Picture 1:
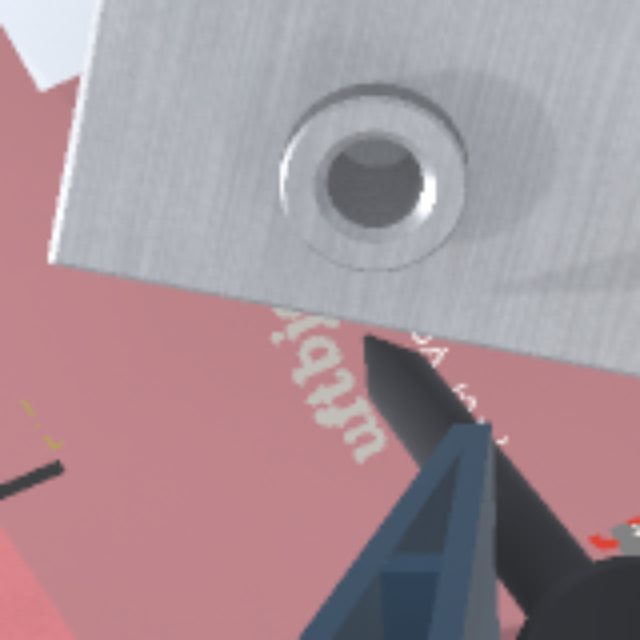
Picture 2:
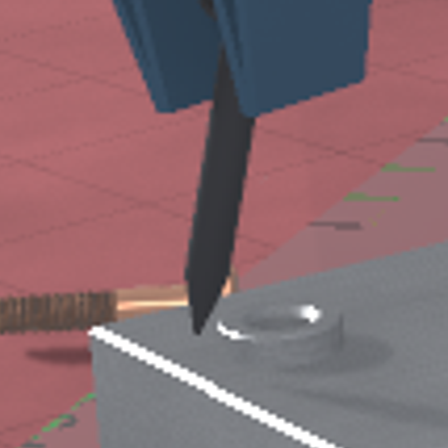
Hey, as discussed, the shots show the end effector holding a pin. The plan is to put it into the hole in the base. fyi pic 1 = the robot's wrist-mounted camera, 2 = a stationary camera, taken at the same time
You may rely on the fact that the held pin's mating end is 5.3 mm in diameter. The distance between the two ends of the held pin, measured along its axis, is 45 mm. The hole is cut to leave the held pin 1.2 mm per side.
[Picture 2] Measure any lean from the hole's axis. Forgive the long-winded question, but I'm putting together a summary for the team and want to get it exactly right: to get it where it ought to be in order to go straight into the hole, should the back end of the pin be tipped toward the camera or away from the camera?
Away
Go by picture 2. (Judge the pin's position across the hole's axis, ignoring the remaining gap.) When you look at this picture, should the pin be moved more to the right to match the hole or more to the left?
right
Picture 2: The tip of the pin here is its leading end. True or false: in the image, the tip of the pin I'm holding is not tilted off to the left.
False
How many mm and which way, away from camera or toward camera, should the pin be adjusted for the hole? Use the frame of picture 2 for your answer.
7.6 mm away from the camera.
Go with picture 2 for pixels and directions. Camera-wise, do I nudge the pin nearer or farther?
farther
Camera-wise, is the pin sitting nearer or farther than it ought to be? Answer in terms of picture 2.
nearer
